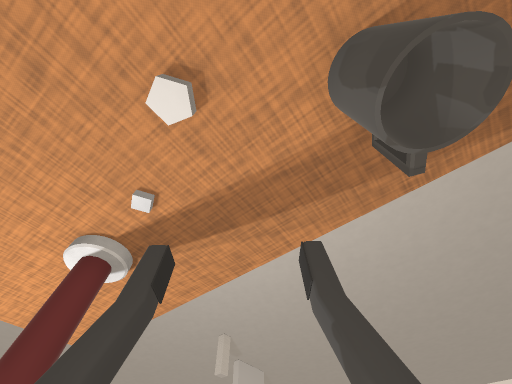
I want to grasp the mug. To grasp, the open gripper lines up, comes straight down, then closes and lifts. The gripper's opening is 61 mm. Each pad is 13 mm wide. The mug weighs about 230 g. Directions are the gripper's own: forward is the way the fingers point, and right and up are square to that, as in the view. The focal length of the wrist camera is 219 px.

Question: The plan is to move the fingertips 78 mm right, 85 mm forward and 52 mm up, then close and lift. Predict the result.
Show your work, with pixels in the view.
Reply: Open fingertips: (308, 99) and (399, 97)
Their height above the table: 79 mm
Way in: clear.
The fingers overlap it by 19 mm from their tips.
Width at the pads: 7 mm
Once gripped, the pads press on it about 5° from head-on.
Weight: about 230 g
Center of mass: (390, 89), 37 mm horizontally from the middle of where it's gripped
The pads can hold that.
Answer: It's held firmly, and lifts cleanly.
